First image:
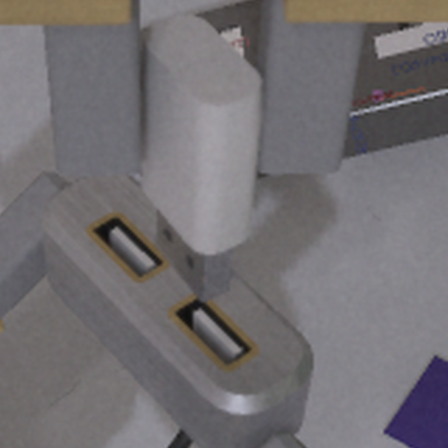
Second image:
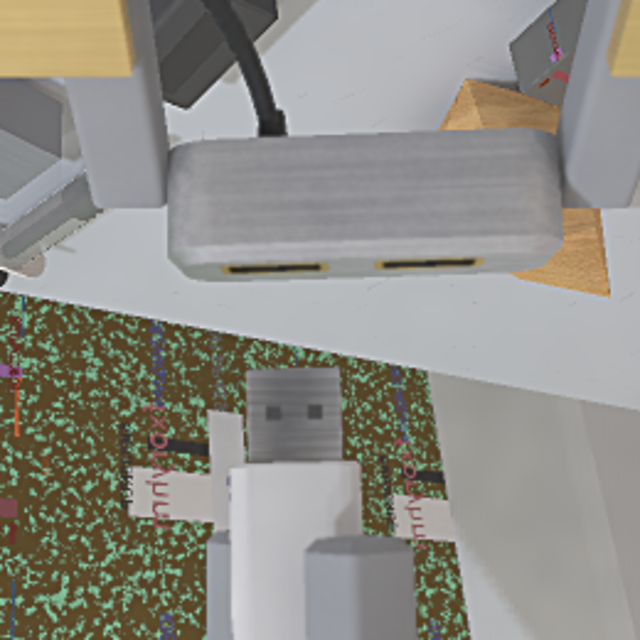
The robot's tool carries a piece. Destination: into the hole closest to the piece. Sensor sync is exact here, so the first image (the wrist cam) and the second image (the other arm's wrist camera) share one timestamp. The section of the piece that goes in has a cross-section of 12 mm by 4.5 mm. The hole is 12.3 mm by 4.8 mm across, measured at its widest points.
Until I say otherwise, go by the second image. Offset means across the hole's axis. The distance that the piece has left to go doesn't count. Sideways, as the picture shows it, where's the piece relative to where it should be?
Too far right

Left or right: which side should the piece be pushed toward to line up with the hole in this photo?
left

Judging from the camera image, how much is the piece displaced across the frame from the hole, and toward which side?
2.0 mm toward the right

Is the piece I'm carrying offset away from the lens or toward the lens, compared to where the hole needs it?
It's offset toward the lens.

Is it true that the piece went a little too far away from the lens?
No
